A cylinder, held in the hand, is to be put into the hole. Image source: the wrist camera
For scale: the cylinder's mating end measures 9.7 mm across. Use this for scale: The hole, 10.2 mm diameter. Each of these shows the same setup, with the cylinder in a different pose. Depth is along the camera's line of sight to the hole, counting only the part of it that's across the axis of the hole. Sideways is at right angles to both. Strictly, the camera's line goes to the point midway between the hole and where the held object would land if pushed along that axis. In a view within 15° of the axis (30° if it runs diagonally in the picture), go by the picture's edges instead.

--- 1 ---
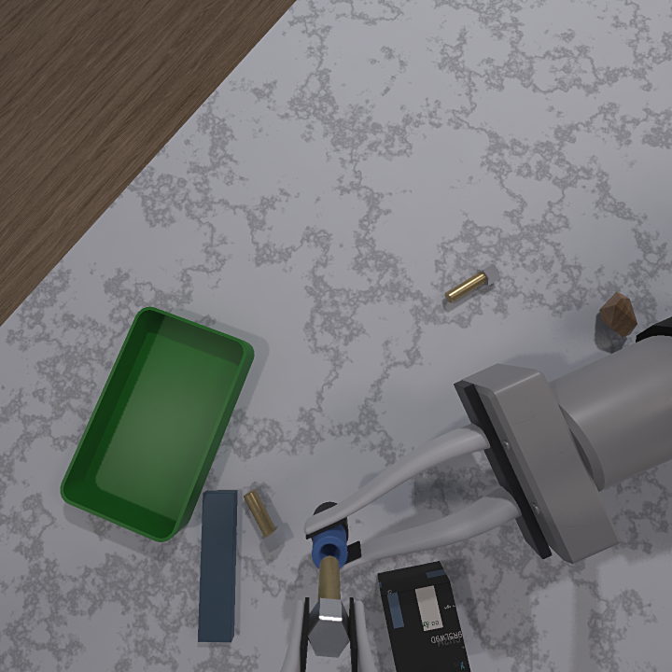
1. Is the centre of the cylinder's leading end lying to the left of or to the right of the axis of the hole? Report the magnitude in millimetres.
0.0 mm

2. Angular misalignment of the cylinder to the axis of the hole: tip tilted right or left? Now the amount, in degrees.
0.0°
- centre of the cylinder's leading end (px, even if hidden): [329, 565]
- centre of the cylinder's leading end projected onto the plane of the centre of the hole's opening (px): [329, 554]
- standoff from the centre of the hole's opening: 8.6 mm

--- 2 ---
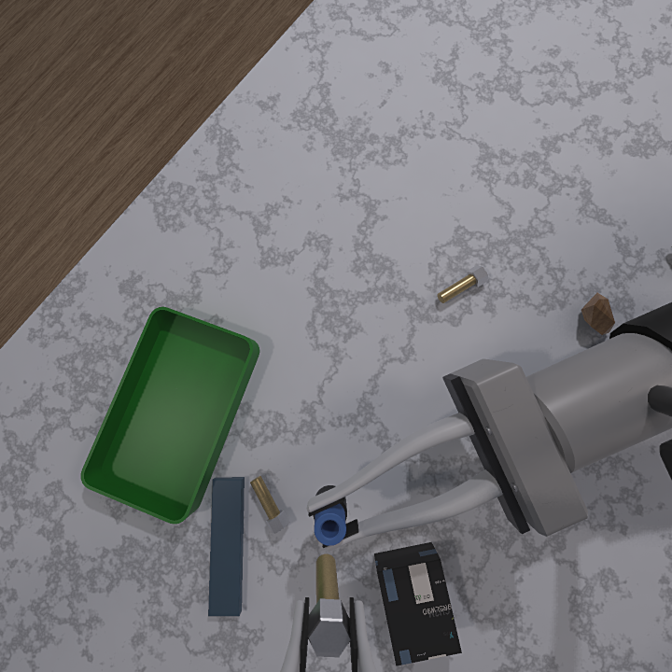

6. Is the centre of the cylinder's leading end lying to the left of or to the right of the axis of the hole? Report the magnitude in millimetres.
left, 2.0 mm

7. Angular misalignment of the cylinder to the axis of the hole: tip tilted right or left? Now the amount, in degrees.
left, 3.0°
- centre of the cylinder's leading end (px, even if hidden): [325, 563]
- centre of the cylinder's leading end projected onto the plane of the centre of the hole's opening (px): [326, 531]
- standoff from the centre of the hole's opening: 29.1 mm

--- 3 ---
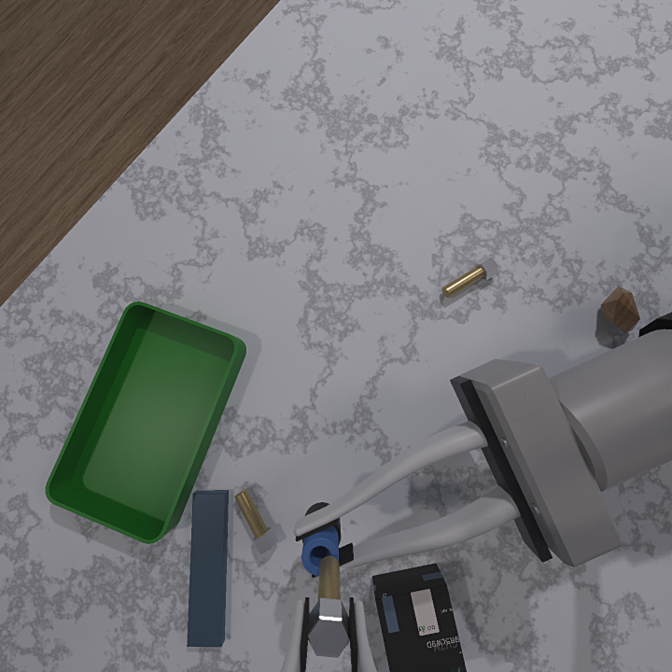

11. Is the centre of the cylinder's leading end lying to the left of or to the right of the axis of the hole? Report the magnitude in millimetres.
right, 4.7 mm

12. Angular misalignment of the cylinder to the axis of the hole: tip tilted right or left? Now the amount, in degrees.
0.0°
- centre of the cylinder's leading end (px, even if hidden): [329, 565]
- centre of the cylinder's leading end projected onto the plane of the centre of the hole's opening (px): [329, 563]
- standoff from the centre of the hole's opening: 1.2 mm

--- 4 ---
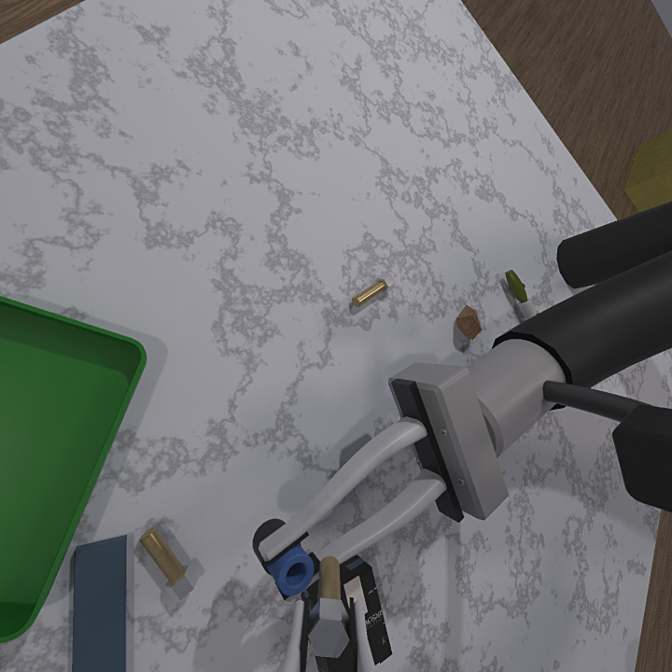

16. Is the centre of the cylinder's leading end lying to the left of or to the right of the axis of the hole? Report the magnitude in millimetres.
right, 13.8 mm

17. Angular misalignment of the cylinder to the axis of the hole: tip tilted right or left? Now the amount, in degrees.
right, 23.6°
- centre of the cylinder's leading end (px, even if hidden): [329, 565]
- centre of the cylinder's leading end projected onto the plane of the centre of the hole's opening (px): [327, 562]
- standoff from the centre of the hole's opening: 2.3 mm

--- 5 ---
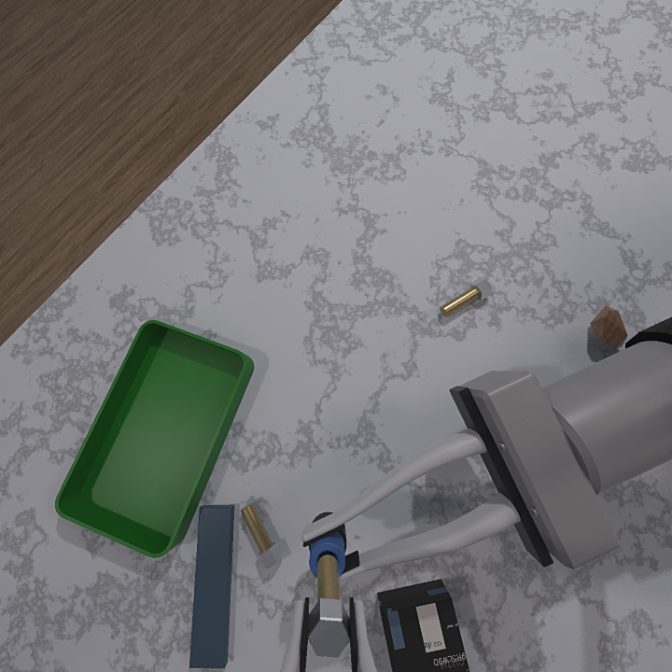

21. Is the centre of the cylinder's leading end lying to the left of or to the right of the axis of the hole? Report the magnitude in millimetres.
right, 0.2 mm

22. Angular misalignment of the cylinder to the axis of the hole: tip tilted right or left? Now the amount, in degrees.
left, 1.6°
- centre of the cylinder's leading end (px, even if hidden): [327, 564]
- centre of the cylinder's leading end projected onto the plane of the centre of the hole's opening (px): [327, 557]
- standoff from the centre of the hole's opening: 6.0 mm

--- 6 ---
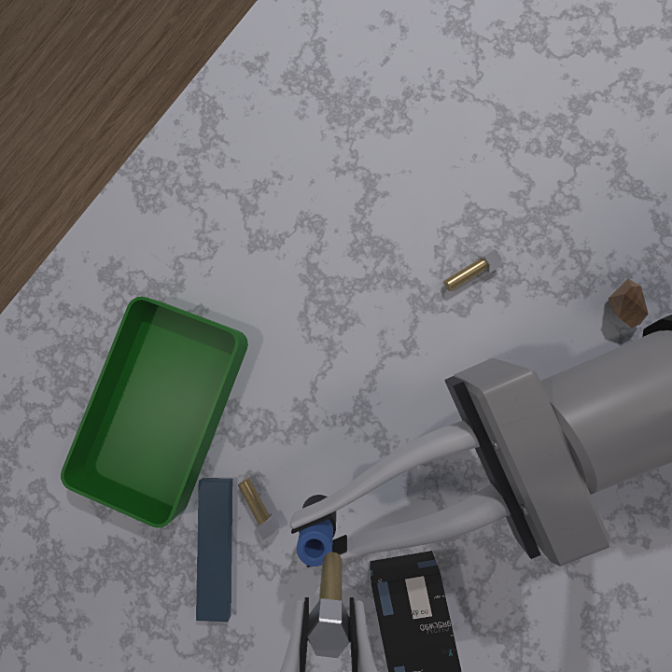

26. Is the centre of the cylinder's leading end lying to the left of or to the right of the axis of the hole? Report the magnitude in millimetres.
right, 9.6 mm

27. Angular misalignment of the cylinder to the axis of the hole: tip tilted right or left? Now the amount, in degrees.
0.0°
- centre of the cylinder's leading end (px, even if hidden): [332, 561]
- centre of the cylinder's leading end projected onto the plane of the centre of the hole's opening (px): [332, 549]
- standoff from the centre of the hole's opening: 8.9 mm
